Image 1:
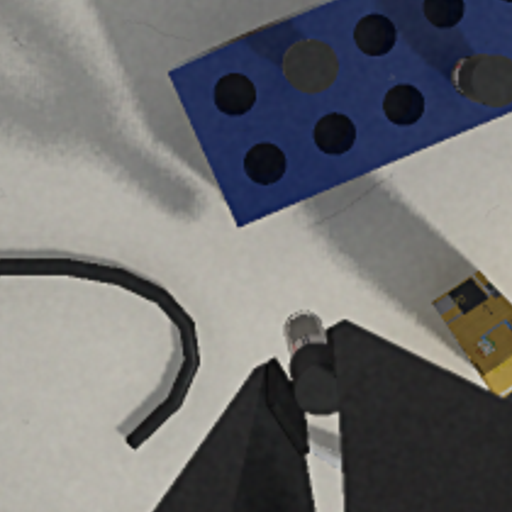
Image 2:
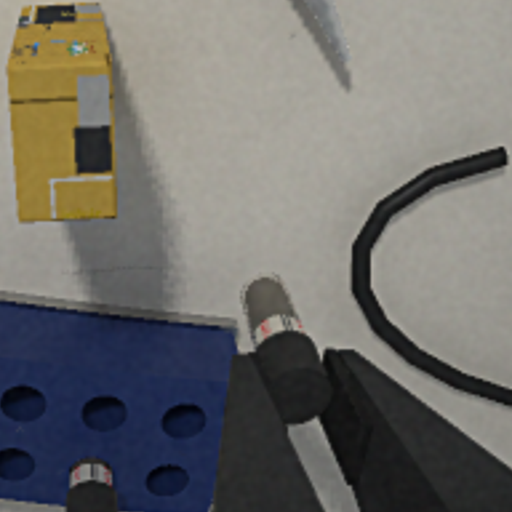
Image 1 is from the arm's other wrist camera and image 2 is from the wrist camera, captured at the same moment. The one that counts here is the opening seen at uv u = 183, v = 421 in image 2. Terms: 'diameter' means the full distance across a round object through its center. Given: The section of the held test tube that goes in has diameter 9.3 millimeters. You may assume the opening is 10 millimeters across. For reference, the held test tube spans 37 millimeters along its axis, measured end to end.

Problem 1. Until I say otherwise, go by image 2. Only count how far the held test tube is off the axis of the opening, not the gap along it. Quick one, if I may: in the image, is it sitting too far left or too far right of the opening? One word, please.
right
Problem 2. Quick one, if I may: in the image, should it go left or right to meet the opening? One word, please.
left
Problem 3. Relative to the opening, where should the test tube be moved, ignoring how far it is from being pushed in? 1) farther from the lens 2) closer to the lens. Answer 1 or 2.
1
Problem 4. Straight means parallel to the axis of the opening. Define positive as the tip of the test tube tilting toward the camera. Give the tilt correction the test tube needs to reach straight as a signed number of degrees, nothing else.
2
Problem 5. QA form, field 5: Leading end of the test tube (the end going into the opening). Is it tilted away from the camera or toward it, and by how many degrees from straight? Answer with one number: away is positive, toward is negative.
2°
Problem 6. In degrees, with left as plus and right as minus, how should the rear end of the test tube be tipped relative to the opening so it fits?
-2°
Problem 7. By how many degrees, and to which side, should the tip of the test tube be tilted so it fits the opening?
2° to the left
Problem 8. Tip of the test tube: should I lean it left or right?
Left.
